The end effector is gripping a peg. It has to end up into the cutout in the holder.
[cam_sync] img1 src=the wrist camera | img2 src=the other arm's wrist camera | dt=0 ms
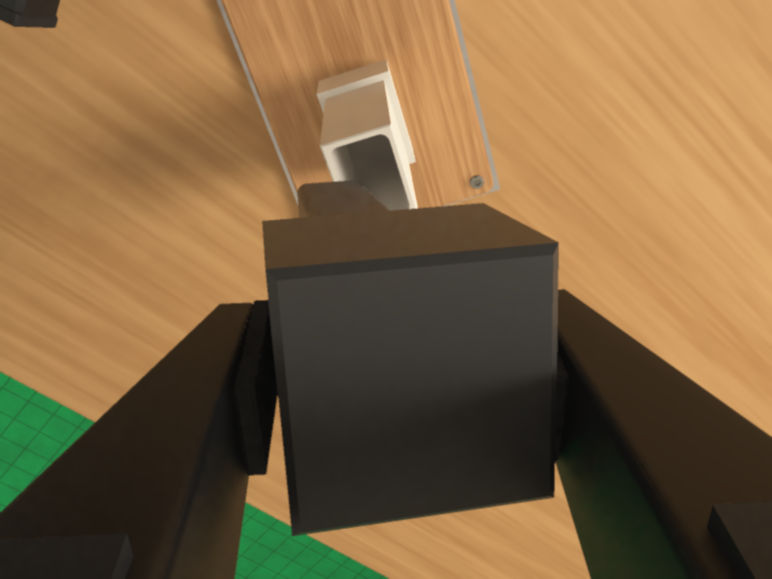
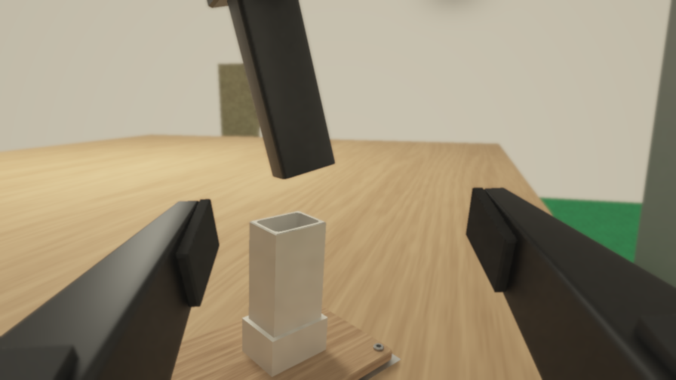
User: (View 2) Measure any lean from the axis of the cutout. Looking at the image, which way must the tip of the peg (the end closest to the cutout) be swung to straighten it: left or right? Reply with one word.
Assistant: left
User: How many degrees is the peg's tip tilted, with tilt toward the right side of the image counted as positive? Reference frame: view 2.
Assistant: 15°
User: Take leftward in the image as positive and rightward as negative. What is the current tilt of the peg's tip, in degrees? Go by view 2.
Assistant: -15°
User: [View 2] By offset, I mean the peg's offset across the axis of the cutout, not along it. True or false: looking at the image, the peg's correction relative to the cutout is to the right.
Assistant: False
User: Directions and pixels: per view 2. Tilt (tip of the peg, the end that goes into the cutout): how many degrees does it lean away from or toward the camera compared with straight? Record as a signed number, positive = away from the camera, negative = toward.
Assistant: -2°
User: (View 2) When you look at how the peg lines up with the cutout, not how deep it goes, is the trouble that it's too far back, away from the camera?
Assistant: No
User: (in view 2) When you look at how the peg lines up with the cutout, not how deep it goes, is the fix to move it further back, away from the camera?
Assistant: Yes
